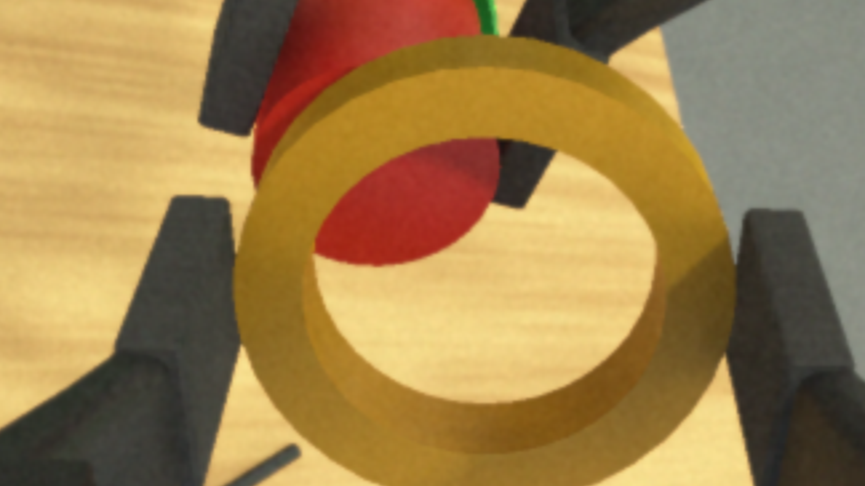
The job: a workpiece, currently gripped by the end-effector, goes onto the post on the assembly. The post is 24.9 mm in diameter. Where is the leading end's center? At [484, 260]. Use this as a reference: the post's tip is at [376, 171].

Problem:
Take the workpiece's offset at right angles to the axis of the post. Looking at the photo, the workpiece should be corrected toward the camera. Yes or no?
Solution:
Yes
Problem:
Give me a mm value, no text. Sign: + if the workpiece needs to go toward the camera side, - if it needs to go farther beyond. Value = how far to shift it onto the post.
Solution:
6.4
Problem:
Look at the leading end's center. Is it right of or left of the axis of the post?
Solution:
Right
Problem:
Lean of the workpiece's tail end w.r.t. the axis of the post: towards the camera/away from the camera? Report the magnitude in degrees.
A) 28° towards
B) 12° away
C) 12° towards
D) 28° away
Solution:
C
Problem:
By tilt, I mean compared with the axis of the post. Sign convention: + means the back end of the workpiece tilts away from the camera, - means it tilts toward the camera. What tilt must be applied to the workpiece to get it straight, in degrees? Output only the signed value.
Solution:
+12
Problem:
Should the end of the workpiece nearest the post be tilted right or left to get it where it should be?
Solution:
left
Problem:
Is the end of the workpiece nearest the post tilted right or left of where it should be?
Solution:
right
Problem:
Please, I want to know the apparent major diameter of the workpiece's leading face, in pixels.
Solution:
470
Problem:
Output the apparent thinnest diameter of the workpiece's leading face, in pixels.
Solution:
416
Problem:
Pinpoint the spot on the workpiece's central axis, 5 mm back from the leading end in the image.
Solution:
[484, 284]
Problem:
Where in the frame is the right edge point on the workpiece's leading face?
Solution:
[720, 250]
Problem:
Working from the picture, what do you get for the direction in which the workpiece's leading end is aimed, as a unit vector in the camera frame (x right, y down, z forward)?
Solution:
[0.02, -0.46, 0.89]
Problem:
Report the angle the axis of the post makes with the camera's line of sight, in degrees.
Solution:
36
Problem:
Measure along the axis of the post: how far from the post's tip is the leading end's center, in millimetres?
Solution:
7.4 mm
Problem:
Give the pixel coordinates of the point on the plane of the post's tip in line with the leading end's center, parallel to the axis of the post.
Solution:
[478, 214]
